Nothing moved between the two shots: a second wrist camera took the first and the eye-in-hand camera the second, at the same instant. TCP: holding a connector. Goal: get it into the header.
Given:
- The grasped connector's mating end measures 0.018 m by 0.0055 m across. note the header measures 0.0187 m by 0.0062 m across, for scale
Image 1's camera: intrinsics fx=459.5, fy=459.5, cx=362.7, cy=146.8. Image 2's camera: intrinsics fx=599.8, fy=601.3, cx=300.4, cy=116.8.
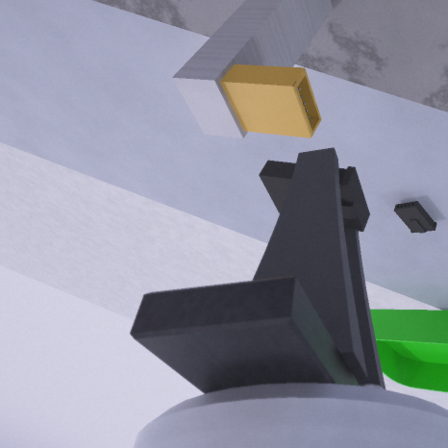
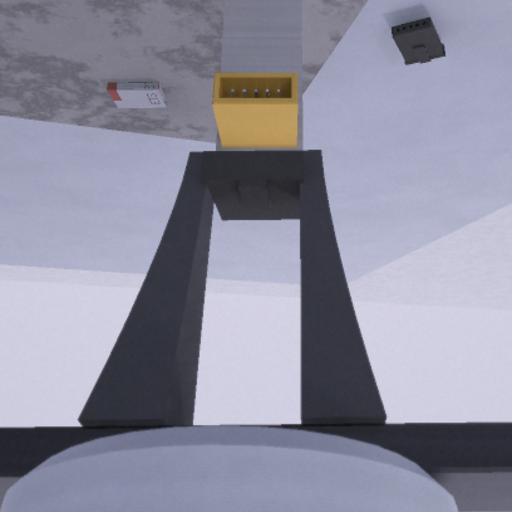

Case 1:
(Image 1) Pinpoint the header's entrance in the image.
(309, 104)

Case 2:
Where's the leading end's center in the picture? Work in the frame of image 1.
(273, 189)

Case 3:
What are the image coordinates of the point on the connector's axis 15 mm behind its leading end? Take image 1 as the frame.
(321, 195)

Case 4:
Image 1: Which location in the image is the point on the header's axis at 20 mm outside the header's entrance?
(366, 108)

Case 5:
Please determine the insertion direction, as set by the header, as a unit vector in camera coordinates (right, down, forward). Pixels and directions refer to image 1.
[-0.93, -0.10, 0.34]

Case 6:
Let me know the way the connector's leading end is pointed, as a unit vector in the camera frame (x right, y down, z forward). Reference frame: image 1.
[-0.93, -0.08, 0.36]

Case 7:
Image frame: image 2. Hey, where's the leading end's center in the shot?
(261, 208)

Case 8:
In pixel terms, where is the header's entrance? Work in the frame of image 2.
(255, 87)

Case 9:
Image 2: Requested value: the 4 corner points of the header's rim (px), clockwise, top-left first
(220, 77), (291, 77), (291, 98), (218, 98)

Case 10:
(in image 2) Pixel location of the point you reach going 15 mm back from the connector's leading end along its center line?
(256, 185)

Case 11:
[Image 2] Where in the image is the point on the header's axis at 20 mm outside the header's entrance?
(251, 43)

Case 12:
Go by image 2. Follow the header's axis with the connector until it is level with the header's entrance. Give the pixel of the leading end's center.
(262, 212)

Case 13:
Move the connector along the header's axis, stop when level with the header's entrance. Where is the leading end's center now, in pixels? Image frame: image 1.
(264, 187)

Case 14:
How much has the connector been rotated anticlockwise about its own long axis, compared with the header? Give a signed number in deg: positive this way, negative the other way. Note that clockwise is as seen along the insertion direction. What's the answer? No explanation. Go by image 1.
0

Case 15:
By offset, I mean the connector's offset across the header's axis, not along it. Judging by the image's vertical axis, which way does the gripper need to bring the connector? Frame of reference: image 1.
Up

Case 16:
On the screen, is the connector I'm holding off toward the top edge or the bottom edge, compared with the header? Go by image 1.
bottom

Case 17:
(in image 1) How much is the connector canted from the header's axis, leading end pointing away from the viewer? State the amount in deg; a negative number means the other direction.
1

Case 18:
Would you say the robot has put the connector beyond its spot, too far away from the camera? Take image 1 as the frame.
No

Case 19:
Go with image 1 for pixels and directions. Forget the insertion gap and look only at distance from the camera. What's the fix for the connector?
Move it away from the camera.
